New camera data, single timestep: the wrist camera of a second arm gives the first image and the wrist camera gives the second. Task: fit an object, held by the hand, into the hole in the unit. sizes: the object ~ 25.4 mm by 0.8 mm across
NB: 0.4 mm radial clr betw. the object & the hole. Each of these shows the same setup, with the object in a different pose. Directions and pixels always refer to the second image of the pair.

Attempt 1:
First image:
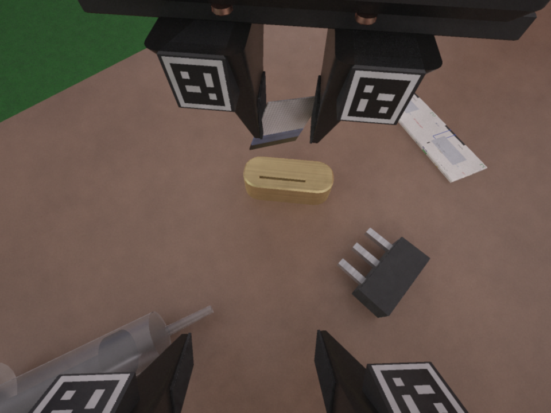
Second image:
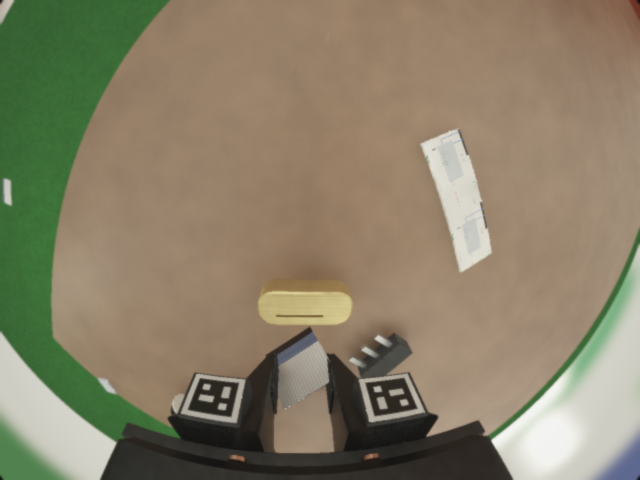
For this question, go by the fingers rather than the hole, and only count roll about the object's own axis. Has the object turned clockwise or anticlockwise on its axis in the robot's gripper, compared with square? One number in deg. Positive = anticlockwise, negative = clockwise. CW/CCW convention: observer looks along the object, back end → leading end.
31

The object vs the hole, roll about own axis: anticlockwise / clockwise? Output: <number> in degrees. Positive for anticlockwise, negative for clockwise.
31

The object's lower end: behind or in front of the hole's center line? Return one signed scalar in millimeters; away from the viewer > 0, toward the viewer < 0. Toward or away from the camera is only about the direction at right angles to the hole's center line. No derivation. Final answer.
-3
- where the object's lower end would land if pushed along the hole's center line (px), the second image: (289, 312)
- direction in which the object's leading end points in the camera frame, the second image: [-0.37, -0.35, 0.86]

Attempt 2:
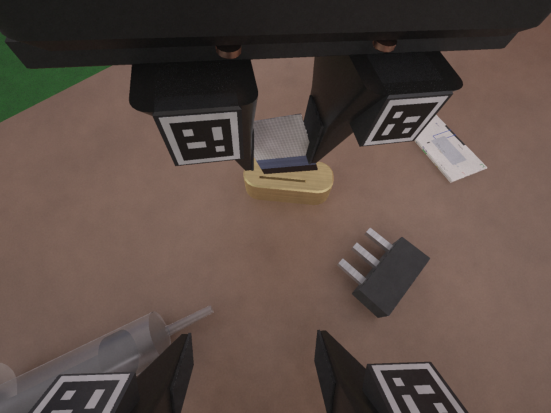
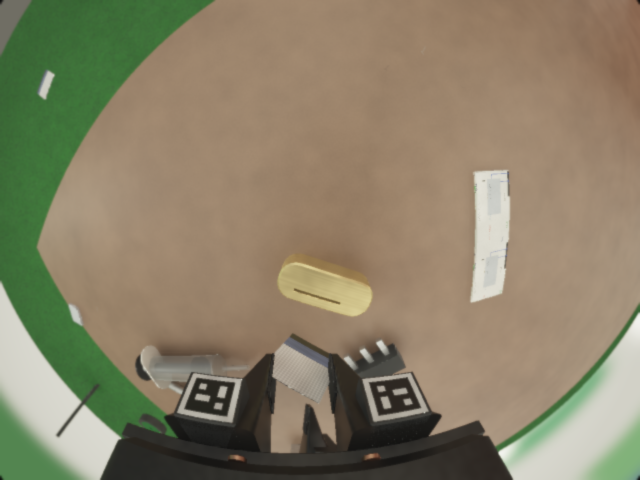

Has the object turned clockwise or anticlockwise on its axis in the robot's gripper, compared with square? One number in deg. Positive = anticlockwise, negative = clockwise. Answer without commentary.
-22

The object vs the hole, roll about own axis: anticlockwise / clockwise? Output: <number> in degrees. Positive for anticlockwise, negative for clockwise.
-3

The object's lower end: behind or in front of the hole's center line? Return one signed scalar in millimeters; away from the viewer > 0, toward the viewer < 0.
13
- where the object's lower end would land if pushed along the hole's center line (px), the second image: (316, 317)
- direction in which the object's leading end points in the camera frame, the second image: [0.31, -0.13, 0.94]
